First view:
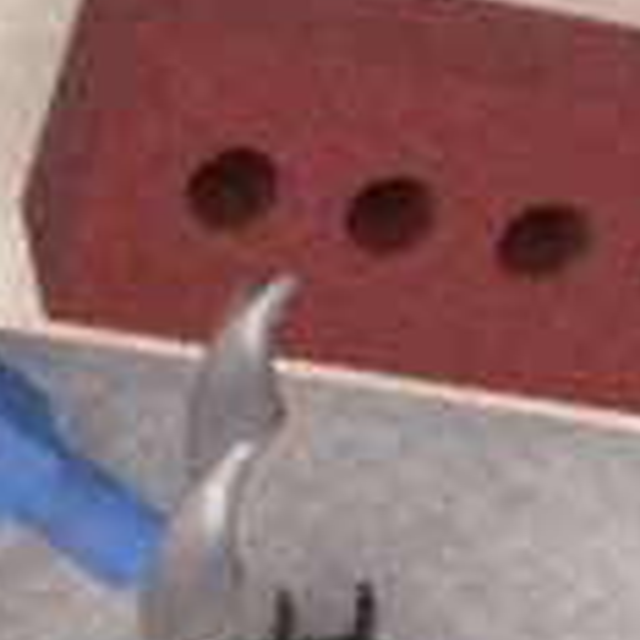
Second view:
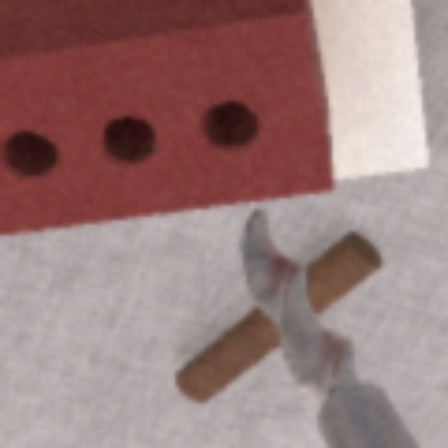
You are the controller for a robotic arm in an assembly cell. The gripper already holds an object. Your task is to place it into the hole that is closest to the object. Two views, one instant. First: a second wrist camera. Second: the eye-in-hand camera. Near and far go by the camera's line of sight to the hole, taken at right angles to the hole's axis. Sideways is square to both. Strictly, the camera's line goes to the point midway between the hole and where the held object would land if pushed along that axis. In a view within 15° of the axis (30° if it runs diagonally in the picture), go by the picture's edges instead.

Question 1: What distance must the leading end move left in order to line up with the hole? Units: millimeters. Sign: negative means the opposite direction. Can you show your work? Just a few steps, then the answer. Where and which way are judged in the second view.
Leading end at (253, 234), hole at (230, 126)
Gap along the axis ≈ 27.6 mm
Pushed straight in, it lands at (256, 135)
Its miss has a component of 25.7 px right
Scale that way ≈ 5.64 px/mm
Offset = 25.7 / 5.64 = 4.6 mm
Answer: 4.6

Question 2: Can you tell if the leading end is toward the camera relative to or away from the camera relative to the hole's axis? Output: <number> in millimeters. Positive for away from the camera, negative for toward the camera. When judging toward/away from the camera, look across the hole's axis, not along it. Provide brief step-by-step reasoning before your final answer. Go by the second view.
The second view: leading end at (253, 234), hole at (230, 126)
The first view: leading end at (260, 296), hole at (233, 191)
Let g be the gap along the axis, d the offset away from the second view's camera, and s the offset to the right in the second view
s ≈ 4.6 mm
In the second view it looks 16.7 mm out along the axis: 0.56 g + 0.83 d - 0.02 s = 16.7
In the first view it looks 10.3 mm out along the axis: 0.51 g - 0.53 d - 0.68 s = 10.3
Solving: g = 27.8 mm, d = 1.5 mm
Answer: 1.5

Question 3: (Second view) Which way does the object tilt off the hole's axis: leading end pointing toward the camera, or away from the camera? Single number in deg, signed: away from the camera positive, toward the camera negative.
16

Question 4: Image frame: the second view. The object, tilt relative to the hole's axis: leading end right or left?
Left
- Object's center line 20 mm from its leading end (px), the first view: (229, 435)
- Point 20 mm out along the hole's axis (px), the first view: (273, 284)
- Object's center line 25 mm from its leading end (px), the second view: (294, 306)
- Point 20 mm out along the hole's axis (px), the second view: (227, 196)
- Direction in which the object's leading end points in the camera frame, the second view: [-0.24, -0.39, 0.89]
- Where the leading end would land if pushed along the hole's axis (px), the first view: (205, 165)
